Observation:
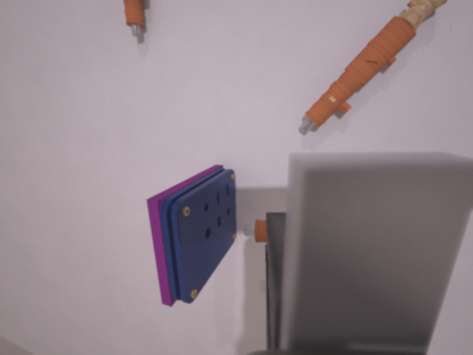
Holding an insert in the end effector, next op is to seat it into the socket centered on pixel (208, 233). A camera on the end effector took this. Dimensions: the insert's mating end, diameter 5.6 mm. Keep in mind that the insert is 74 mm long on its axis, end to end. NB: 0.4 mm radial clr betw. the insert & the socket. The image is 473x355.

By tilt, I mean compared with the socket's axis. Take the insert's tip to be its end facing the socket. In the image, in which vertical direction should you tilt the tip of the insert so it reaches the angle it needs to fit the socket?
Up
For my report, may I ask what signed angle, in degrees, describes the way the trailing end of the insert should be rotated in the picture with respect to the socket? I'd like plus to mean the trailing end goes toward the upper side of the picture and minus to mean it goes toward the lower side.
-8°
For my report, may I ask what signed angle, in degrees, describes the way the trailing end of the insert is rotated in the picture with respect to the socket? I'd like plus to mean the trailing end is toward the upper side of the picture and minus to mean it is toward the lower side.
+8°
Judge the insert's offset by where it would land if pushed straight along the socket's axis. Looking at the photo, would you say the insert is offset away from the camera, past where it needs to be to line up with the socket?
No
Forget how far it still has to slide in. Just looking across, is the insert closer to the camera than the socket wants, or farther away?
closer
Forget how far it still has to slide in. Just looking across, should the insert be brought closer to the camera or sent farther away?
farther away
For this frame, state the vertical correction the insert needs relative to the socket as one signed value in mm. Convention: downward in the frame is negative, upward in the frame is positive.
-5 mm
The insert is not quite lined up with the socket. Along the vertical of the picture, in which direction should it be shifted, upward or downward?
Downward
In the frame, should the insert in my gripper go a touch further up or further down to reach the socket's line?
down
